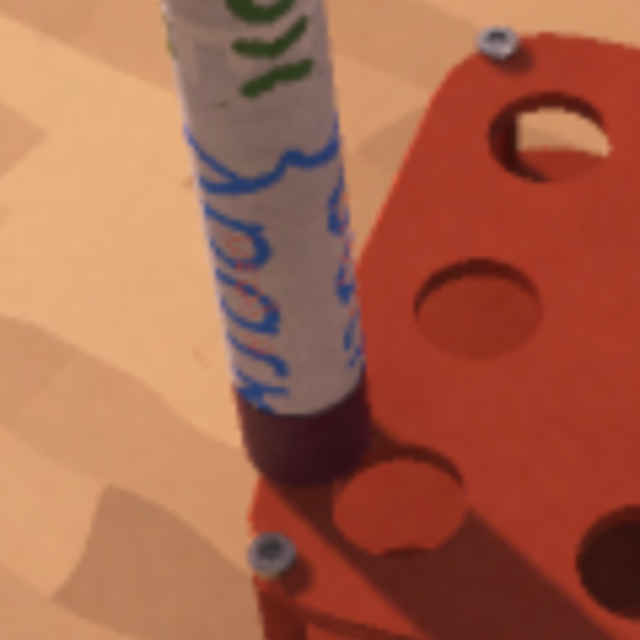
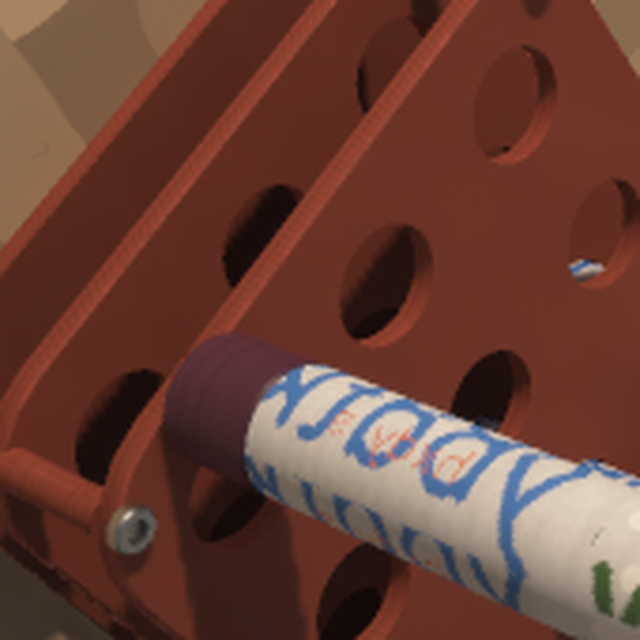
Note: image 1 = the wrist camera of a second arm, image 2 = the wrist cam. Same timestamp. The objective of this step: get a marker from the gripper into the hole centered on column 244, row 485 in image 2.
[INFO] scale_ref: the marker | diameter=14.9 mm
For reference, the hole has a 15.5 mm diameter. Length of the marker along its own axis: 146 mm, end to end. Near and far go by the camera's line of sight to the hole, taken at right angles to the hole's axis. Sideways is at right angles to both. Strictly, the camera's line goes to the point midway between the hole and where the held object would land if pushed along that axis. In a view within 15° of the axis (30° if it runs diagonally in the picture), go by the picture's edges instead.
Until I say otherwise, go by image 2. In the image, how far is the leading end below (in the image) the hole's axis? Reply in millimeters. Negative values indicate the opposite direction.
-7.6

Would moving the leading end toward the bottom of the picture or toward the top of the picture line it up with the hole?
down

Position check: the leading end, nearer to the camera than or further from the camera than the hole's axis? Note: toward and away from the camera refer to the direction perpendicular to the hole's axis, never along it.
nearer

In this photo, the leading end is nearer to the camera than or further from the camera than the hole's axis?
nearer
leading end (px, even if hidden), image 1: [308, 439]
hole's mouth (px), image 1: [399, 499]
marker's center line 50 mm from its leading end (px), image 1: [263, 134]
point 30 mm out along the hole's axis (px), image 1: [383, 331]
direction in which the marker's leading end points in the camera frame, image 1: [0.05, 0.56, 0.83]
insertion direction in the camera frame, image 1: [0.05, 0.56, 0.83]
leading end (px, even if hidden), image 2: [212, 394]
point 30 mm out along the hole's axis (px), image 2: [428, 571]
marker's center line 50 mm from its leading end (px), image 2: [541, 535]
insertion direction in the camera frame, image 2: [-0.80, -0.17, 0.57]
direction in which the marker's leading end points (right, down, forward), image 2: [-0.80, -0.17, 0.58]
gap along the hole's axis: 0.2 mm
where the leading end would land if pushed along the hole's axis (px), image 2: [211, 394]
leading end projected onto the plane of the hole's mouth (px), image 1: [308, 440]
